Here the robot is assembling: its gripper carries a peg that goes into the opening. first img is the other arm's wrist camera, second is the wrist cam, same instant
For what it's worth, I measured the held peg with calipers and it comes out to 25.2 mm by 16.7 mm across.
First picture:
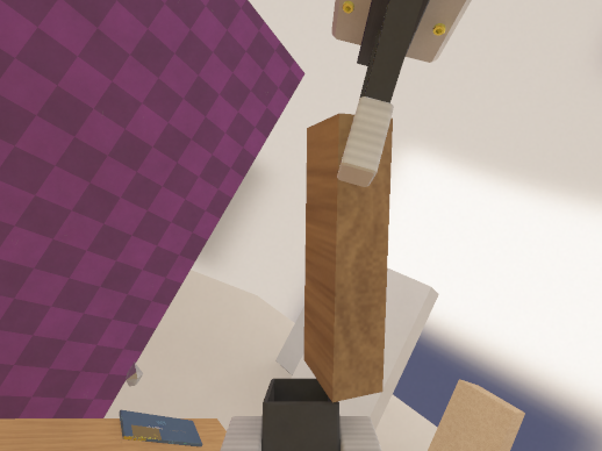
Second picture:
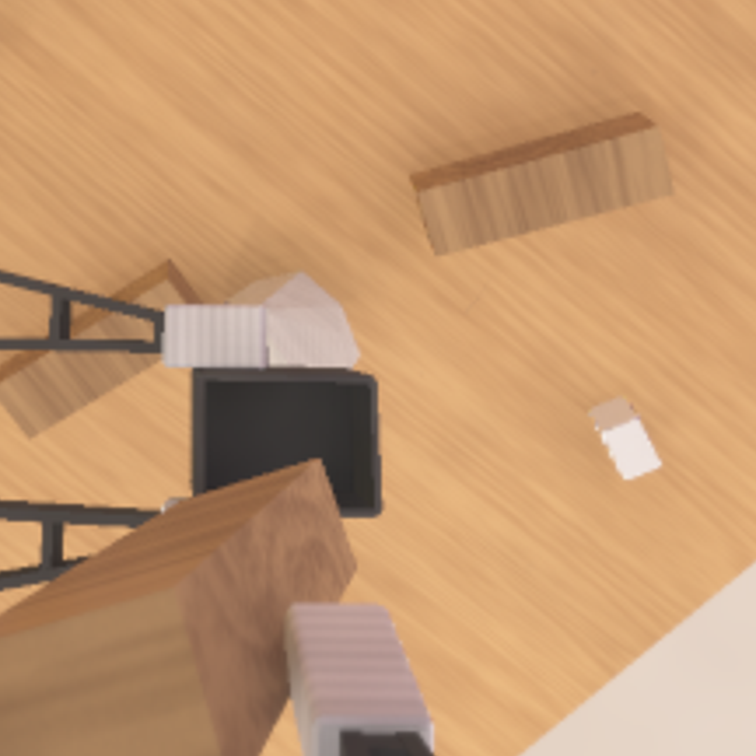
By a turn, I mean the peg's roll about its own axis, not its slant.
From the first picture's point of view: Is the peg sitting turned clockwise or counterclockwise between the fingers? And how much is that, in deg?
counterclockwise, 19°

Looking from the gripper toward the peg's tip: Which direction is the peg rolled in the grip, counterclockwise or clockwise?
counterclockwise

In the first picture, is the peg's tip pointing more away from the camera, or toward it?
away

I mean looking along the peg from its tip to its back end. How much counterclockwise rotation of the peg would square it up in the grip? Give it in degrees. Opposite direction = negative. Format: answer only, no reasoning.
19

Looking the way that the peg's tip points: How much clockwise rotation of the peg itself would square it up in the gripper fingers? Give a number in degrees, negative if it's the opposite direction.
19
